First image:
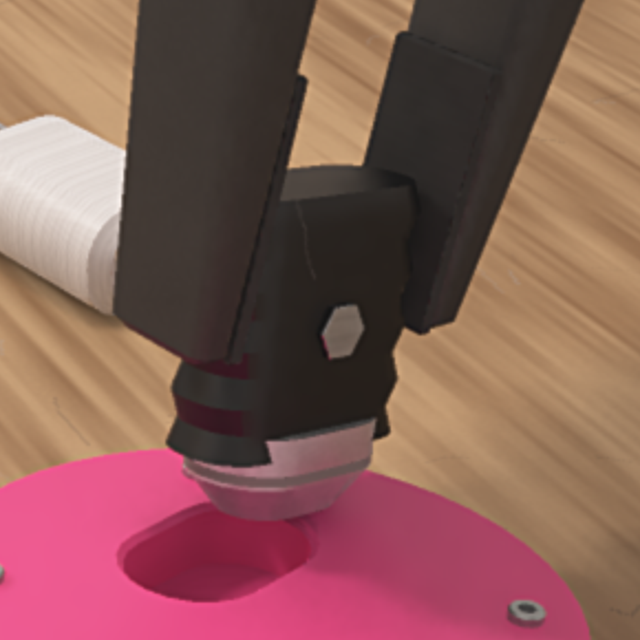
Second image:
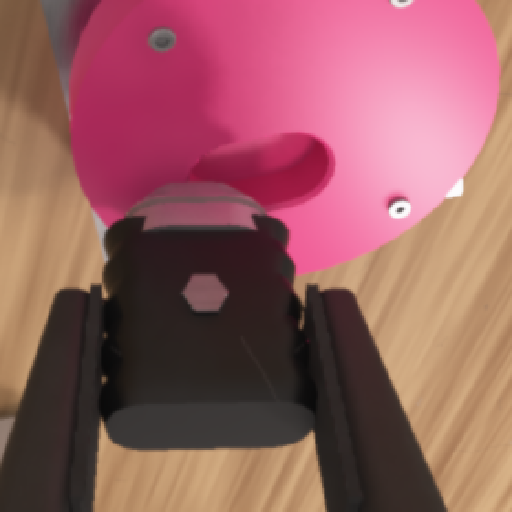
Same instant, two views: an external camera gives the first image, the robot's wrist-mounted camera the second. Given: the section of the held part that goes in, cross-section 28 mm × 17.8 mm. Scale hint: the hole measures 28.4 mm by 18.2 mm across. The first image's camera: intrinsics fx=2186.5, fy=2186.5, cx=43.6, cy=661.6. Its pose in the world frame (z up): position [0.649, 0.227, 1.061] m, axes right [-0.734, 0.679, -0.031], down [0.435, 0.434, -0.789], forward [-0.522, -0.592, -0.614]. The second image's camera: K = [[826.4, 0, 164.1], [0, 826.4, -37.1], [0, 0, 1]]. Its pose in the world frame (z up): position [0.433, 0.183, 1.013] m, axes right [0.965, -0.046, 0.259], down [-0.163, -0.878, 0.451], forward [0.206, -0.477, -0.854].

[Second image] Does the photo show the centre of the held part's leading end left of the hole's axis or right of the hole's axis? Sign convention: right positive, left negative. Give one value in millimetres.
-14.0
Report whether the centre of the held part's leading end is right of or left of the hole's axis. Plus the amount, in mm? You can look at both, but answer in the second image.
left, 14.0 mm
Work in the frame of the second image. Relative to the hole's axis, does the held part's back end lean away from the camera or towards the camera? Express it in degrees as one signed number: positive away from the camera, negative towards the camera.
5
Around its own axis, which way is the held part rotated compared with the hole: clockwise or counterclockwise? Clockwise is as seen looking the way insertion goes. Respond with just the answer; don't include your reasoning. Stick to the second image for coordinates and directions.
clockwise
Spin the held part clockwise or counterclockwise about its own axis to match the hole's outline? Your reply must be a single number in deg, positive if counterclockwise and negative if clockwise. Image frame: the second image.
9
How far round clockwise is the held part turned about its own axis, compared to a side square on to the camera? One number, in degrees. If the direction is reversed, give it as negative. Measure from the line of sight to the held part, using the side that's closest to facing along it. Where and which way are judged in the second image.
5
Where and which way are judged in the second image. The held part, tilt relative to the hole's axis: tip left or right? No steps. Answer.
right
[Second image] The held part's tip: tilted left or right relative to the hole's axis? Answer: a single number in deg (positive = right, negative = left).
7
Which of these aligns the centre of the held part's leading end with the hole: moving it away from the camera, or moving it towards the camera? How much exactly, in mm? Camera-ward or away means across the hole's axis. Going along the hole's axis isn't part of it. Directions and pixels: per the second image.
towards, 0.4 mm
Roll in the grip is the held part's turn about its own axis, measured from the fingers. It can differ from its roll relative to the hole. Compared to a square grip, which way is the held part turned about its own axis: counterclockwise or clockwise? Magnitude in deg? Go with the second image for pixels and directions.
clockwise, 1 degree
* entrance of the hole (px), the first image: [218, 549]
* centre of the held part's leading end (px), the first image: [272, 502]
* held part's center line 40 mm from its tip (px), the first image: [306, 204]
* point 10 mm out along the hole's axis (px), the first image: [226, 480]
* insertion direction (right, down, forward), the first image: [-0.06, 0.84, 0.53]
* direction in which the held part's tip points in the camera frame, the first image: [-0.06, 0.91, 0.40]
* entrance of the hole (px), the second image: [260, 176]
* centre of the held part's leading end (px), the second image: [193, 201]
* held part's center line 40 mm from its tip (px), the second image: [209, 408]
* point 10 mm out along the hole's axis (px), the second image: [273, 214]
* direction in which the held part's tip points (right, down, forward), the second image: [-0.03, -0.57, 0.82]
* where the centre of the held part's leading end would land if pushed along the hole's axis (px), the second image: [192, 196]
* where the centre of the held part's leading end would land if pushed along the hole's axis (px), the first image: [271, 510]
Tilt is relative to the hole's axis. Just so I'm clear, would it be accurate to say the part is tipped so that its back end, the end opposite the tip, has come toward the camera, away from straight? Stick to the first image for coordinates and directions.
No
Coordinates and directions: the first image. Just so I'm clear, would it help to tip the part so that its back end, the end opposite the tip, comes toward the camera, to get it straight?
Yes
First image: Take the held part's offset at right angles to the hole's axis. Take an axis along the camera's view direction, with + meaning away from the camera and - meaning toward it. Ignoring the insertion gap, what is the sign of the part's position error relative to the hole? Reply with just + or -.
+
